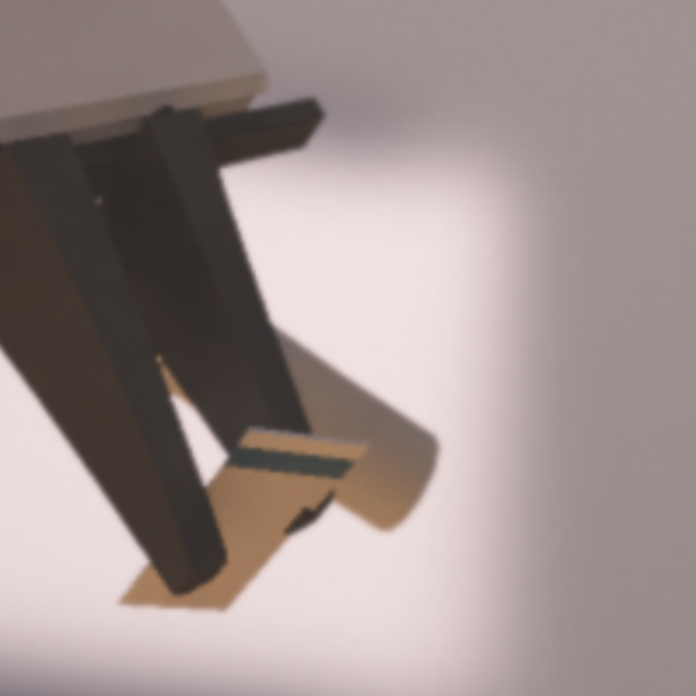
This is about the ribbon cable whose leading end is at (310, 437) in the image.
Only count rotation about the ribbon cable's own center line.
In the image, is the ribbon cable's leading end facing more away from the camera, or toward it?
Toward
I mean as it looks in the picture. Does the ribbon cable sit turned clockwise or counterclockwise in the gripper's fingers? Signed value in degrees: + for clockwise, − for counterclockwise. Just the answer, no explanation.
+31
